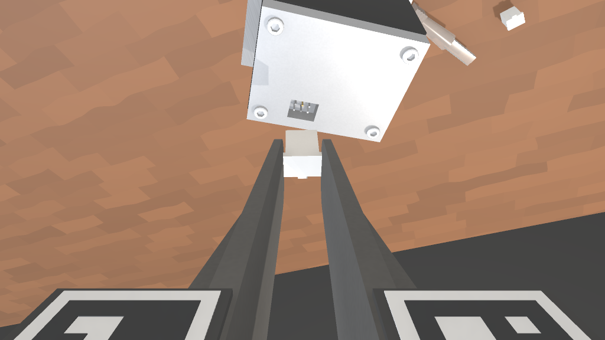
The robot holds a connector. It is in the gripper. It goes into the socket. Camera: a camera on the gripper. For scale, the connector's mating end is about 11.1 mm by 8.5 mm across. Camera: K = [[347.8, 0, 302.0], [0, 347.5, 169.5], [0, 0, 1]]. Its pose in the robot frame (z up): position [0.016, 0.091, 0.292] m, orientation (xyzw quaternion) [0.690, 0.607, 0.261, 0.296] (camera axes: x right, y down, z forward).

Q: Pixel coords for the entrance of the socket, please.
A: (302, 110)
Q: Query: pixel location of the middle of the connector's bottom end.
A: (301, 139)
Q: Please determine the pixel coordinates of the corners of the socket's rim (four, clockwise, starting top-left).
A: (291, 99), (319, 104), (313, 121), (287, 116)
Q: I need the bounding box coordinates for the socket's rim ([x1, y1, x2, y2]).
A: [287, 99, 319, 121]
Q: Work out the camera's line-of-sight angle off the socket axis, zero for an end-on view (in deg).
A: 37
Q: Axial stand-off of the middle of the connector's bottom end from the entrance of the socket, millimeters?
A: 25 mm
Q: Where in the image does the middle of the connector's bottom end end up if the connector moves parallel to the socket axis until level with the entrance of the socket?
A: (301, 99)
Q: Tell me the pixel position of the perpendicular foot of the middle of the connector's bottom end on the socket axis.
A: (302, 150)
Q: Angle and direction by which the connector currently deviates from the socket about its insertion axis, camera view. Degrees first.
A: 12° counterclockwise
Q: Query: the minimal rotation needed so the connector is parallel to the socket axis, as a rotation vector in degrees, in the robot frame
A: [2, 5, 0]
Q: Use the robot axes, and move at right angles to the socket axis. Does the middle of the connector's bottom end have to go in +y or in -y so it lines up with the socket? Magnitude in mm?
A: 0 mm
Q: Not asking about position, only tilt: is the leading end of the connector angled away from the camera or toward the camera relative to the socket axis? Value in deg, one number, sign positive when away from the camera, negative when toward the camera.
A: +5
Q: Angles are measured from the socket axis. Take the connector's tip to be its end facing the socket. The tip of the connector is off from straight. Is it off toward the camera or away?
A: away
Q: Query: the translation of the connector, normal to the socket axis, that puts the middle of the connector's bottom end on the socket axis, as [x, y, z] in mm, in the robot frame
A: [5.8, -0.2, 0.0]
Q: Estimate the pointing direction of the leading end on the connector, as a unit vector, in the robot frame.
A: [0.08, -0.04, -1.00]
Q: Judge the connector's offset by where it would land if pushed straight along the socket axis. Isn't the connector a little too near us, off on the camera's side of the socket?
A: Yes
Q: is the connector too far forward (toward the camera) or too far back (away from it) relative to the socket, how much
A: too far forward, 6 mm
